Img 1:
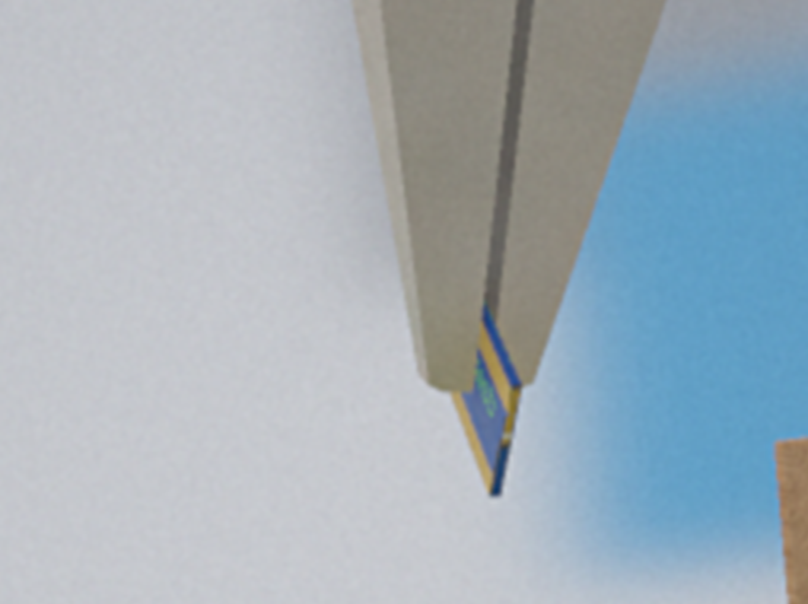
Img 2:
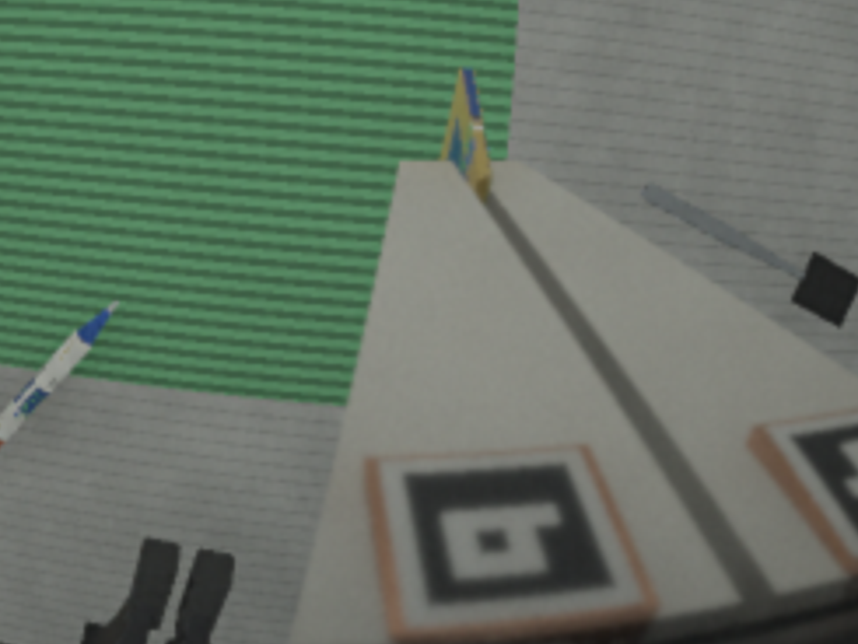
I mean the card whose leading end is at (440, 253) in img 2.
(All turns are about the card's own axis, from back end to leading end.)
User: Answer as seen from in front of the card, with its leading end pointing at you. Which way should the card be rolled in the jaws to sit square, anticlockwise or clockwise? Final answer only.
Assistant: clockwise
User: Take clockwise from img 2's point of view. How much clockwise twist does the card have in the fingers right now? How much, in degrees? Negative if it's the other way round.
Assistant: +4
